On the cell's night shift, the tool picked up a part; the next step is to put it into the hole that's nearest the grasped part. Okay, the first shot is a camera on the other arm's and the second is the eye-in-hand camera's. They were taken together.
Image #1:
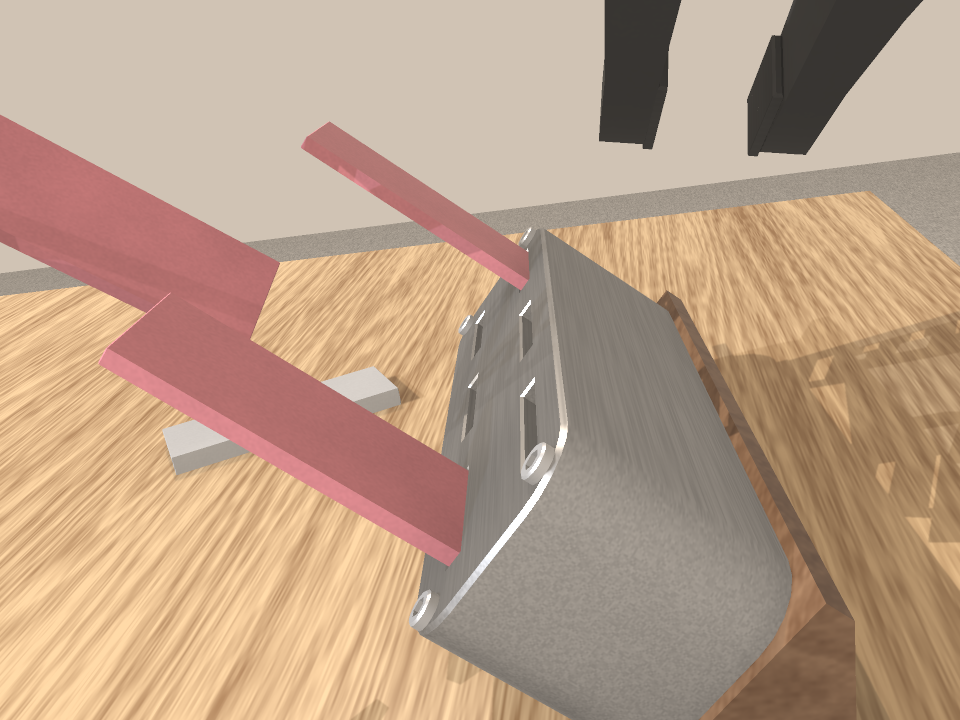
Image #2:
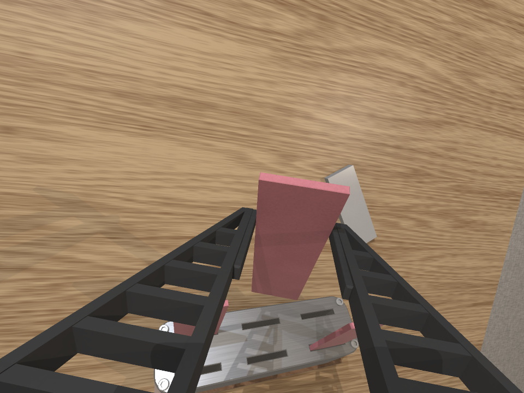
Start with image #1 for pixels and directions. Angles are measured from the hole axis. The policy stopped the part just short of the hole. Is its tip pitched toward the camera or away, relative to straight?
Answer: Its tip is pitched away from the camera.
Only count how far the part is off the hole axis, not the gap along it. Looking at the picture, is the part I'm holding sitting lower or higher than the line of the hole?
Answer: lower
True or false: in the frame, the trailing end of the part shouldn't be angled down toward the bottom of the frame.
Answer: True
